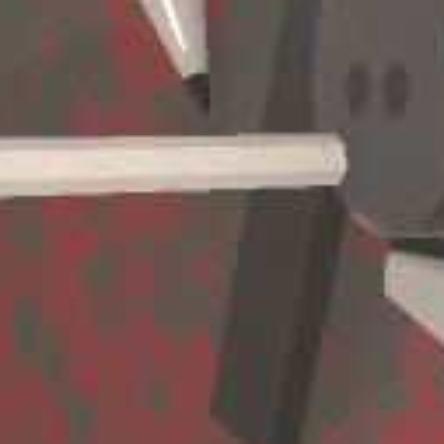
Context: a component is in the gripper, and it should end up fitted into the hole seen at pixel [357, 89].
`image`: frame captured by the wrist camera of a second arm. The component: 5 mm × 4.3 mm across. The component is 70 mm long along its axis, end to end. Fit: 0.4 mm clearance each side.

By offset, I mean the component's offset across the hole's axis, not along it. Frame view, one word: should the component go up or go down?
up

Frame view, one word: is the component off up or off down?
down

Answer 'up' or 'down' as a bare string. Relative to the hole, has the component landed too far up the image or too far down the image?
down

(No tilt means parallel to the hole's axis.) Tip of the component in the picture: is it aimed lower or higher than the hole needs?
higher

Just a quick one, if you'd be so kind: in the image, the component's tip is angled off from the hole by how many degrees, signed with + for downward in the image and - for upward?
-4.0°
